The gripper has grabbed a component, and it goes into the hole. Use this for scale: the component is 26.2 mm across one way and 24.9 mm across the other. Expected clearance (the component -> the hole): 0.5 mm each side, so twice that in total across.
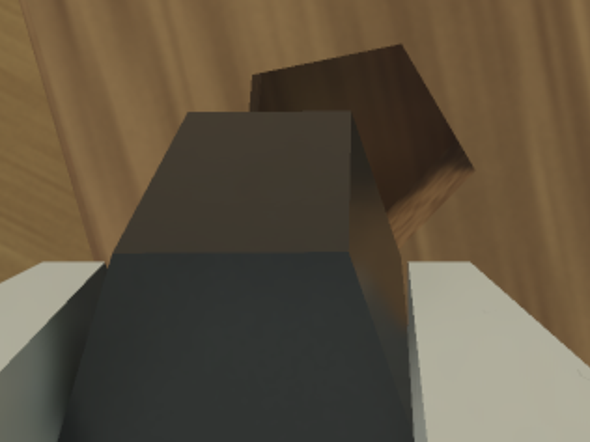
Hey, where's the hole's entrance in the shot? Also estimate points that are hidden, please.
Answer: (348, 157)

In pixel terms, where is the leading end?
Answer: (271, 218)

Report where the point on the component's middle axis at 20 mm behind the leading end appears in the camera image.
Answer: (256, 293)

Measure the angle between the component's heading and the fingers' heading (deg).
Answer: 1.0

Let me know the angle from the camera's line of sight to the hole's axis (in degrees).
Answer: 17.1

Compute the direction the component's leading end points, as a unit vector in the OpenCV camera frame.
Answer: [-0.02, -0.24, 0.97]

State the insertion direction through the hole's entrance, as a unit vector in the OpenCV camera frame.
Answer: [0.00, -0.26, 0.97]

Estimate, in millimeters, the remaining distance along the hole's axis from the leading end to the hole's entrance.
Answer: 16 mm

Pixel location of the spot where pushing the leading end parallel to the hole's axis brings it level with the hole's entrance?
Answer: (282, 171)

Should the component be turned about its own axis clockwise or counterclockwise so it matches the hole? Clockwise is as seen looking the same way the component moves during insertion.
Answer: Counterclockwise

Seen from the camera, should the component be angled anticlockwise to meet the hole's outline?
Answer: Yes

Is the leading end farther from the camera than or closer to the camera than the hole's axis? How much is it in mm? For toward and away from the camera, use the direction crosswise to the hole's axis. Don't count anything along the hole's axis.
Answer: 3 mm farther

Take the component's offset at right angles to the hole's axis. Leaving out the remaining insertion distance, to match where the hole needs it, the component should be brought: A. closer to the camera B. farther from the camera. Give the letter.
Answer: A

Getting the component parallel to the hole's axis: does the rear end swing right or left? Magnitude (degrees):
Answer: 0.5° left

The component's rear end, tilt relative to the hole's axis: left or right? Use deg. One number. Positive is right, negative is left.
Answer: 0.5

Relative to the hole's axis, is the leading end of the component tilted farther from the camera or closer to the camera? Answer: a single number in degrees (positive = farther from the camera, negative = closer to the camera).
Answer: 1.1
